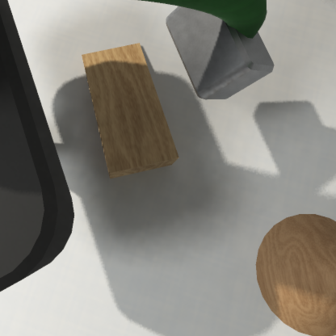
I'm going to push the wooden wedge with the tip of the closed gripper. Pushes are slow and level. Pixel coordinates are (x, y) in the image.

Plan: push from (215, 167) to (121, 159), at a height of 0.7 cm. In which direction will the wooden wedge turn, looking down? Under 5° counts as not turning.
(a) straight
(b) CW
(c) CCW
b
